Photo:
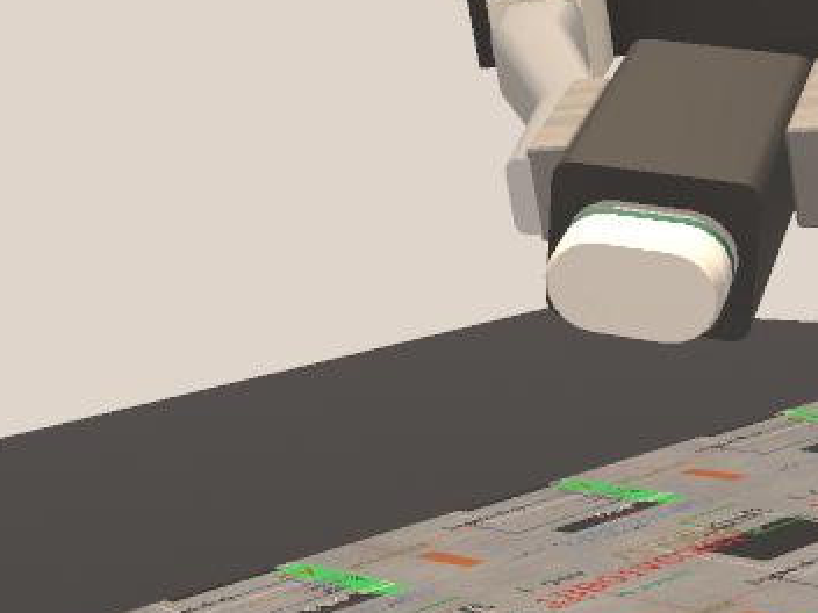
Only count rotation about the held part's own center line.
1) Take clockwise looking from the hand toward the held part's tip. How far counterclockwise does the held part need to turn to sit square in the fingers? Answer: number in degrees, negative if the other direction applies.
-12
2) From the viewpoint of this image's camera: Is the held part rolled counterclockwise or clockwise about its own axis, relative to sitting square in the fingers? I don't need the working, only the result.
Clockwise
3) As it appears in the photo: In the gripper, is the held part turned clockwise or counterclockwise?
Clockwise
